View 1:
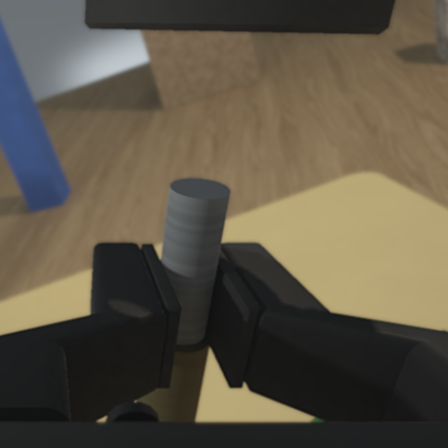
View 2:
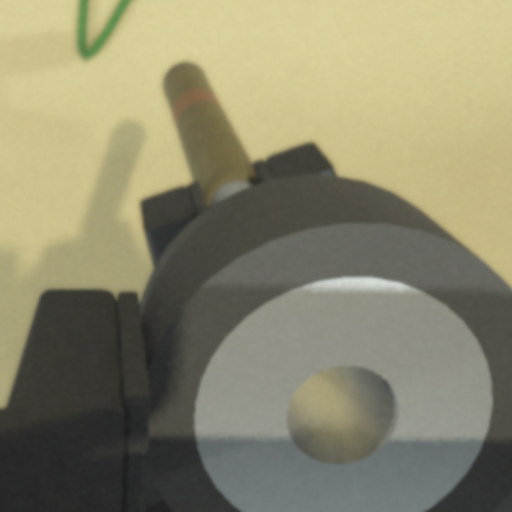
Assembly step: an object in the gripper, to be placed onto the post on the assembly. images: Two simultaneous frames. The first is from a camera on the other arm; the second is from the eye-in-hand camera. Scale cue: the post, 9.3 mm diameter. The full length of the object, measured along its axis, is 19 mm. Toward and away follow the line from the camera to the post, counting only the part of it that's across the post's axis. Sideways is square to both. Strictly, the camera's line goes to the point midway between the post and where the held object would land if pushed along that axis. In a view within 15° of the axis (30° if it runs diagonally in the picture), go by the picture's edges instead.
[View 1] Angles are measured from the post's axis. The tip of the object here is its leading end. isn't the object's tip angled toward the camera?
yes

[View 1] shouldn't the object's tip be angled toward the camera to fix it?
no

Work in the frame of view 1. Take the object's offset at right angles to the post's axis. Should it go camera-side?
Yes.

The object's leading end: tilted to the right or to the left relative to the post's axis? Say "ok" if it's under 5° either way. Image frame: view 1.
ok
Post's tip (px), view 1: (200, 187)
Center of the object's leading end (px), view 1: (224, 31)
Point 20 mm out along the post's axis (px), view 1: (220, 54)
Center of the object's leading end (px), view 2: (301, 335)
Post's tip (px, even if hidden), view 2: (265, 275)
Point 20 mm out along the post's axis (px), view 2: (294, 344)
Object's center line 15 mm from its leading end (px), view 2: (332, 395)
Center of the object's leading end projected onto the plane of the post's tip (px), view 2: (266, 257)
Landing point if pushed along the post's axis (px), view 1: (200, 181)
